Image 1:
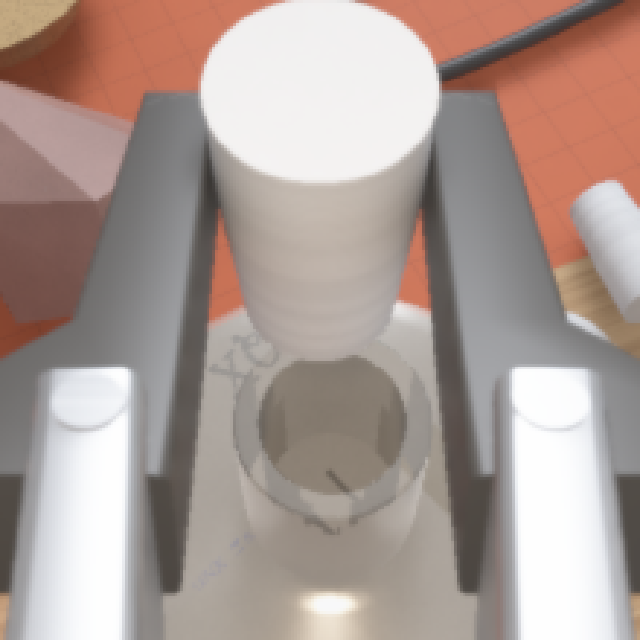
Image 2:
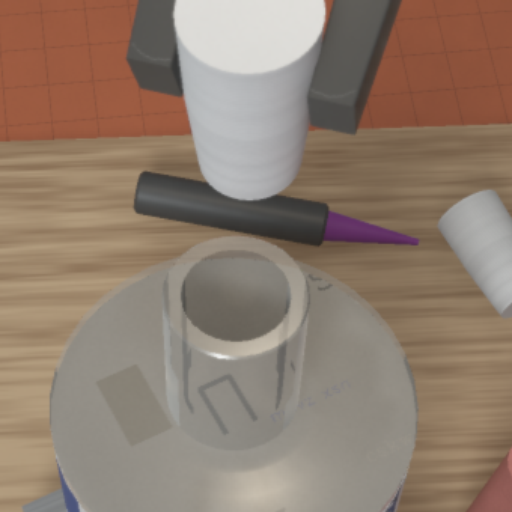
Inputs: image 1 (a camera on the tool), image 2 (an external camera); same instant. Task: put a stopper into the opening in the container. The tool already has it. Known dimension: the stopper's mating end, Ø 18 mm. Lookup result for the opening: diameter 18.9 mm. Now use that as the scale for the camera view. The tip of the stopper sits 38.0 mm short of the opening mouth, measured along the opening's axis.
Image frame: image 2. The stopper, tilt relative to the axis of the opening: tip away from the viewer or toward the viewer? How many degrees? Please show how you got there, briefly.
Tip at [250, 155]
30 mm back along its center line: [249, 25]
If it were straight, that would be at [256, 8]
The difference has a component of 16.7 px toward the viewer
At about 5.71 px/mm, that's 16.7 / 5.71 = 2.9 mm
Its rear end leans asin(2.9 / 30) = 6° that way, so its tip points away from the viewer
So: Away, 6 degrees
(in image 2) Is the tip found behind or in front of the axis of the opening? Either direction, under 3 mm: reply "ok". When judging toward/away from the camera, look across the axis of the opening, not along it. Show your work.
Image 2: tip at [250, 155], opening at [235, 294]
Image 1: tip at [320, 293], opening at [332, 420]
Let g be the gap along the axis, d the offset away from image 2's camera, and s the offset to the right in image 2
s ≈ 1.4 mm
In image 2 it looks 20.5 mm out along the axis: 0.55 g + 0.83 d = 20.5
In image 1 it looks 12.6 mm out along the axis: 0.33 g - 0.91 d - 0.25 s = 12.6
Solving: g = 38.0 mm, d = -0.5 mm
So: ok
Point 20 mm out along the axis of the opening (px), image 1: [333, 361]
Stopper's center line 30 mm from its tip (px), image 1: [320, 106]
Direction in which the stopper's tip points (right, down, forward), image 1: [0.00, 0.57, 0.82]
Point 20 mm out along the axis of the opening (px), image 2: [238, 225]
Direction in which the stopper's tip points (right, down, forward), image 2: [0.08, 0.42, 0.90]
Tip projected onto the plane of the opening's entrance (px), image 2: [244, 297]
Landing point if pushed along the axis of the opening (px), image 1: [320, 420]
